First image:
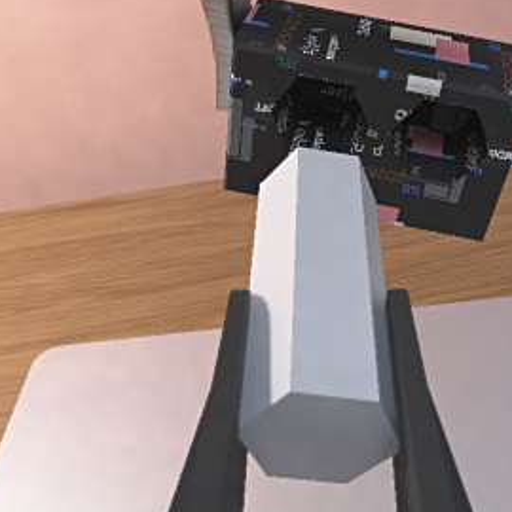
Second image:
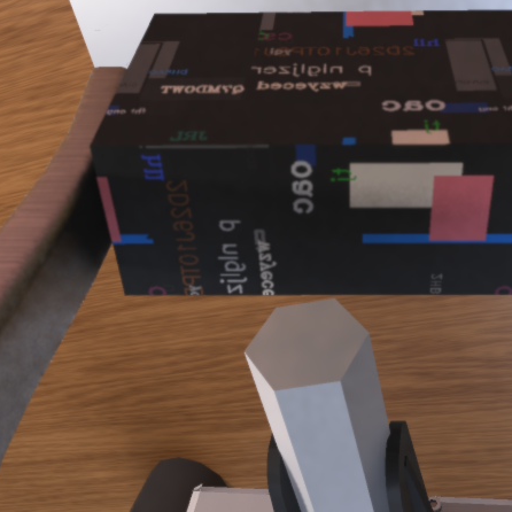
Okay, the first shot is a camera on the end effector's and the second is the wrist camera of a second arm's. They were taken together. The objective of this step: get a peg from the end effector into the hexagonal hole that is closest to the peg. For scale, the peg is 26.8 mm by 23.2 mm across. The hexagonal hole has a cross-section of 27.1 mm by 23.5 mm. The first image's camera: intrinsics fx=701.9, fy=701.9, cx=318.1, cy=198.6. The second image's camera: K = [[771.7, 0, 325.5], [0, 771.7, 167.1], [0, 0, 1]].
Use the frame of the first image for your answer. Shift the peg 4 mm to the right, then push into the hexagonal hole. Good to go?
No. That move goes the wrong way. Tilt the peg's rear end 9 deg to the left, pivoting on its tip. Twist it 3 deg anticlockwise, as seen from its rear end. Move the peg 4 mm to the left. Then slide it straight in.
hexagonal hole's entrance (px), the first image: [319, 121]
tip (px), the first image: [318, 193]
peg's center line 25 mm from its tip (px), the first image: [318, 269]
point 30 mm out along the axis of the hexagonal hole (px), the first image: [299, 188]
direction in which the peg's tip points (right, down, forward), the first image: [0.00, -0.62, 0.79]
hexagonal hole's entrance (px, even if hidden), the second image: [276, 234]
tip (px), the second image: [306, 342]
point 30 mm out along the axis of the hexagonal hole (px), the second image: [284, 343]
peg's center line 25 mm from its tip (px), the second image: [327, 416]
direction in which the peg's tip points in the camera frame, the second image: [-0.18, -0.81, -0.56]
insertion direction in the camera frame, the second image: [-0.02, -0.82, -0.58]
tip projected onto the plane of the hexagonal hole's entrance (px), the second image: [300, 233]
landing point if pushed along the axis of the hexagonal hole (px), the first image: [335, 125]
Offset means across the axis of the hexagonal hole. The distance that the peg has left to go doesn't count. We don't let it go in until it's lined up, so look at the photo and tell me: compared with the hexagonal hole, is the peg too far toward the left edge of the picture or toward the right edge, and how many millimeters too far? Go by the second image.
Toward the right edge, 4 mm
